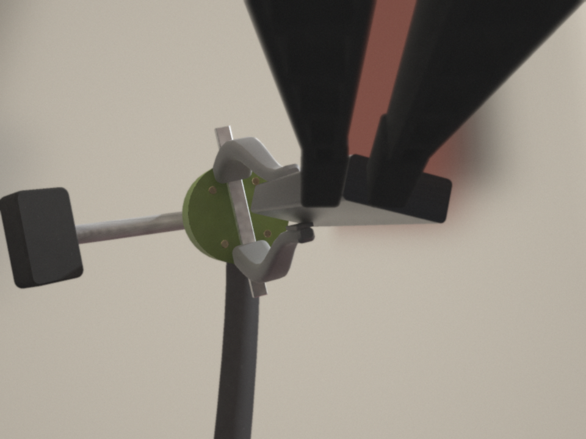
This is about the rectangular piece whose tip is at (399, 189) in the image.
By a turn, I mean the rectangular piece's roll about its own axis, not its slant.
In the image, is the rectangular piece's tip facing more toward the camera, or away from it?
Toward

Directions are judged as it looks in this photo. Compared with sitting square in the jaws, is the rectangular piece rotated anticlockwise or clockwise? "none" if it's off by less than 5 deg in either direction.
Clockwise
